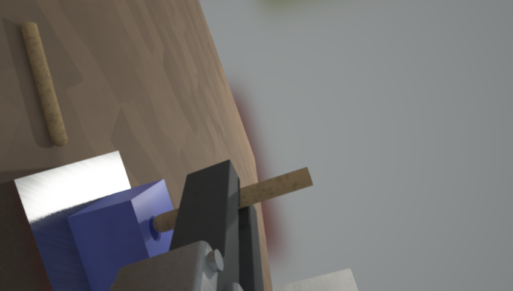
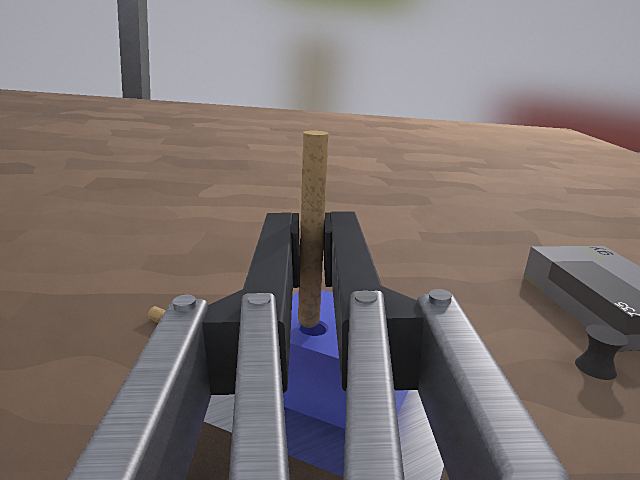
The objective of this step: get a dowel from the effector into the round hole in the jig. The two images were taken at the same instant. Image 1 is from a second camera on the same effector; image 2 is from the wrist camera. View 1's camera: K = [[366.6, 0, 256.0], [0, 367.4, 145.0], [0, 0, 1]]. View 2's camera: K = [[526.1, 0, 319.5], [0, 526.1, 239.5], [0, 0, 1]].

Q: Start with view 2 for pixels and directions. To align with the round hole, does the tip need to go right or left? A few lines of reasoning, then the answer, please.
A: Tip at (308, 326), round hole at (312, 327)
Gap along the axis ≈ 0.2 mm
Pushed straight in, it lands at (308, 326)
Its miss has a component of 4.3 px left
Scale that way ≈ 3.1 px/mm
Offset = 4.3 / 3.1 = 1.4 mm
=> Right
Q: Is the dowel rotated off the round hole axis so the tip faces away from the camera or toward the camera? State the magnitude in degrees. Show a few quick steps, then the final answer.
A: If it were straight, the dowel would be seen about 59° from end-on
It's seen about 59° from end-on
Its tail end leans 59 - 59 = 0°
=> 0 degrees
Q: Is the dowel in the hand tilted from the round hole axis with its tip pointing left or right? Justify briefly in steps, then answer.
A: Tip at (308, 326)
50 mm back along its center line: (314, 175)
If it were straight, that would be at (321, 176)
The difference has a component of 7.4 px left
At about 3.48 px/mm, that's 7.4 / 3.48 = 2.1 mm
Its tail end leans asin(2.1 / 50) = 2° that way, so its tip points right
=> Right
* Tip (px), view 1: (154, 225)
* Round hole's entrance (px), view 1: (155, 228)
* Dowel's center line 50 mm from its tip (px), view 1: (278, 186)
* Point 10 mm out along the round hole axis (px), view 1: (179, 222)
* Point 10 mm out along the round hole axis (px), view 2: (315, 300)
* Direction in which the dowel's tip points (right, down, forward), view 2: [-0.04, 0.93, 0.36]
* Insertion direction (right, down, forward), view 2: [-0.08, 0.92, 0.38]
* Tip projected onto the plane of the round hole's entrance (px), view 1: (153, 225)
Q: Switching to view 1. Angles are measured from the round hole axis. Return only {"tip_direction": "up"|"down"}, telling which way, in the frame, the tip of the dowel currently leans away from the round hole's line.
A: {"tip_direction": "down"}
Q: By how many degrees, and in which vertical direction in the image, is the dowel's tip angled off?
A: 2° down
